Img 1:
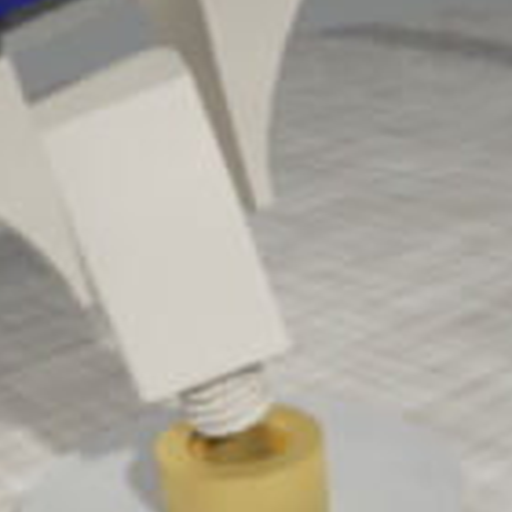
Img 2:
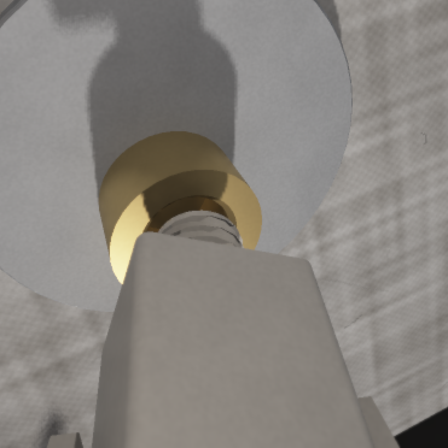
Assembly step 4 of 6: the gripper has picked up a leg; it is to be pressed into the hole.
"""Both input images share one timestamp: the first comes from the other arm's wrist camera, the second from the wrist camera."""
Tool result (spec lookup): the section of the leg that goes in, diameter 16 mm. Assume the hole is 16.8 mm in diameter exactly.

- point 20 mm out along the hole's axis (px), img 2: (228, 321)
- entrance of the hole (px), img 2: (189, 238)
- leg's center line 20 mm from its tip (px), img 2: (206, 343)
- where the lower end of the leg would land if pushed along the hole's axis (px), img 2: (189, 227)

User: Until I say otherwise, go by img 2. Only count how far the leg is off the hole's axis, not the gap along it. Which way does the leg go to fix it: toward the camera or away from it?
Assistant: Away from the camera, 2.4 mm.
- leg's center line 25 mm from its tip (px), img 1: (184, 289)
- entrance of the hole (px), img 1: (239, 438)
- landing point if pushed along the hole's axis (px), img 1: (234, 433)
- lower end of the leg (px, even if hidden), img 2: (197, 243)
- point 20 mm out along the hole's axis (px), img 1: (227, 333)
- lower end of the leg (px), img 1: (231, 409)
